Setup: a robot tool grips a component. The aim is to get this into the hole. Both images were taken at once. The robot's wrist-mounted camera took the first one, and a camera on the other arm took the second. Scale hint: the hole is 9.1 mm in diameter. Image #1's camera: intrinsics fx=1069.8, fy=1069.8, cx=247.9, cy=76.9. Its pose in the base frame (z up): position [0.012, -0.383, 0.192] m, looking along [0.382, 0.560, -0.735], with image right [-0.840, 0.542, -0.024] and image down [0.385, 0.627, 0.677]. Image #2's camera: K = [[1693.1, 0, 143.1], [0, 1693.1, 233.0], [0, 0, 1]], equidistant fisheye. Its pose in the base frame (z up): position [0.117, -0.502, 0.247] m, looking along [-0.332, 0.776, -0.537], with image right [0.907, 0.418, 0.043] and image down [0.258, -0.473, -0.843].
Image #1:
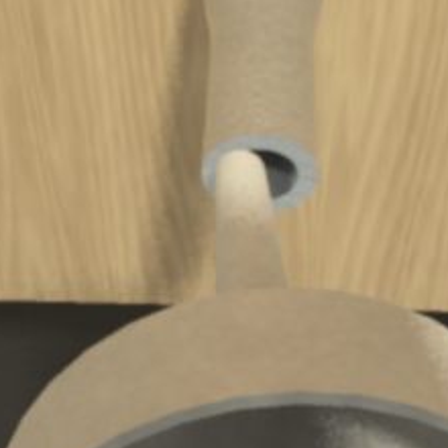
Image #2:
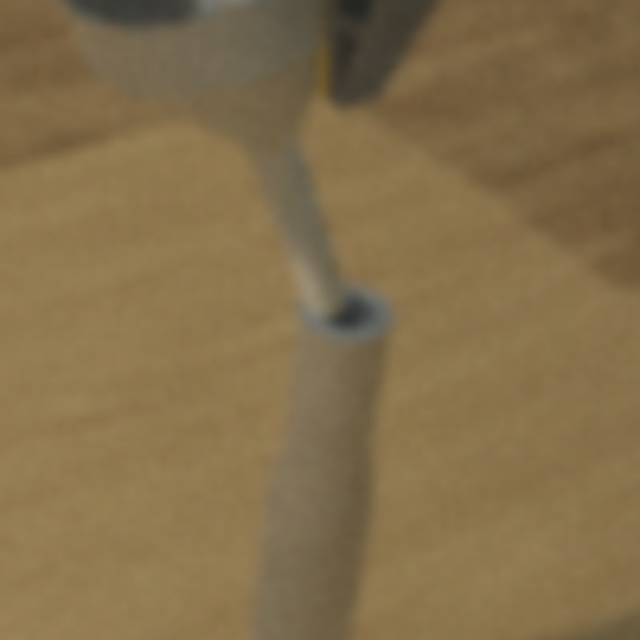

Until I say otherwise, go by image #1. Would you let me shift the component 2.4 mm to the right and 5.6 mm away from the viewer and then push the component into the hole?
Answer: Not yet. Swing the component's rear end 4° to the left and 22° away from the viewer, pivoting on its tip. Then make that move, and slide it straight in.
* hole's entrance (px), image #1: (260, 175)
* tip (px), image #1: (239, 173)
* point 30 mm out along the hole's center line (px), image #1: (255, 399)
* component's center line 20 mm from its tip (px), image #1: (249, 265)
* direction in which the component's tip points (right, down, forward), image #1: [-0.05, -0.36, 0.93]
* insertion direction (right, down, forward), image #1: [0.02, -0.68, 0.74]
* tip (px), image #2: (327, 302)
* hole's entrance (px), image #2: (345, 310)
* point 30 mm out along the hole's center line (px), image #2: (368, 132)
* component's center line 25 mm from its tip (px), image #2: (282, 172)
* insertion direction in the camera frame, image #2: [-0.04, 0.84, 0.54]
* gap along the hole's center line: 4.8 mm
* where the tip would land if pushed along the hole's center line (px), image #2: (324, 329)
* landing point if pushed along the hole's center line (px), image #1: (241, 142)
